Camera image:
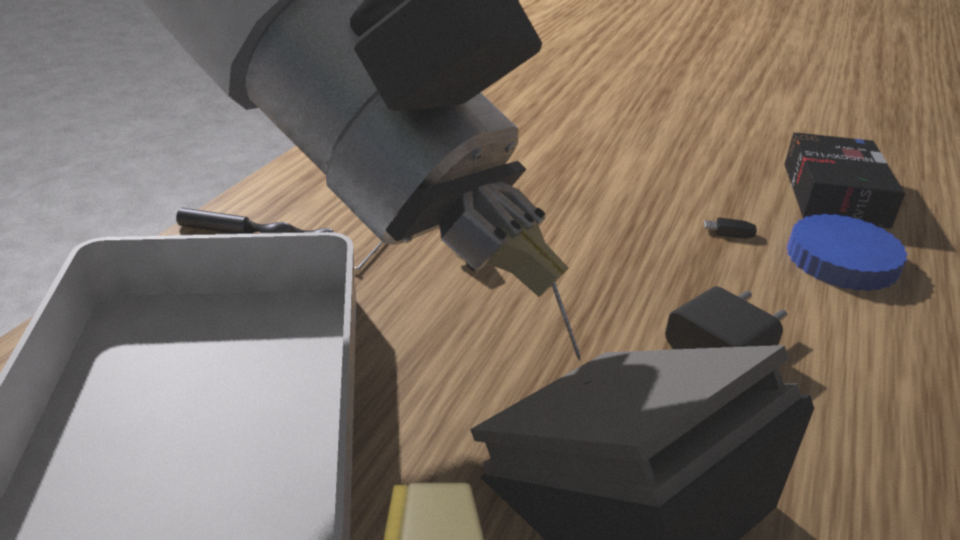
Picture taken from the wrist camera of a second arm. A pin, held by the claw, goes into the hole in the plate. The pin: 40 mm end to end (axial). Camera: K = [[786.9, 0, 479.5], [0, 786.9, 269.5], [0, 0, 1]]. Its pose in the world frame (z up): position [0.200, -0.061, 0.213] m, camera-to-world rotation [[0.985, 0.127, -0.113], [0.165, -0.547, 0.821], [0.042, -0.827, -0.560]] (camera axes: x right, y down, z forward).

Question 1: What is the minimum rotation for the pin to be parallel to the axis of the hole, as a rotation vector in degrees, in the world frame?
[0, 0, 0]
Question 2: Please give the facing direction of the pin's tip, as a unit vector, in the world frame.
[0.44, -0.38, -0.81]
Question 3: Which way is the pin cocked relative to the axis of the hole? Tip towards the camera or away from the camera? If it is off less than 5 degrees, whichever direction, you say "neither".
neither
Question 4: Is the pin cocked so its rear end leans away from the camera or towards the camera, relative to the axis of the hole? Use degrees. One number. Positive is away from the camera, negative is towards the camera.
0
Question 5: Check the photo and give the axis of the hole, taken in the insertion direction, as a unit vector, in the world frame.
[0.44, -0.38, -0.81]
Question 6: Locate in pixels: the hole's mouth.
[586, 382]
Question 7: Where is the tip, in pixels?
[580, 361]
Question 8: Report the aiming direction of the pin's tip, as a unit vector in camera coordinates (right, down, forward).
[0.33, 0.94, 0.09]
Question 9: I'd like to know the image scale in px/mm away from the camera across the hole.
0.7
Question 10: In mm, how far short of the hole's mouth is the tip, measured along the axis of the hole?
8.6 mm
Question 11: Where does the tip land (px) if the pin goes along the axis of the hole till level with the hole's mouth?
[587, 382]
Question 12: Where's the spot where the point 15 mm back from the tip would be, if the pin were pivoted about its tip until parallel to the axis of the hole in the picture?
[567, 324]
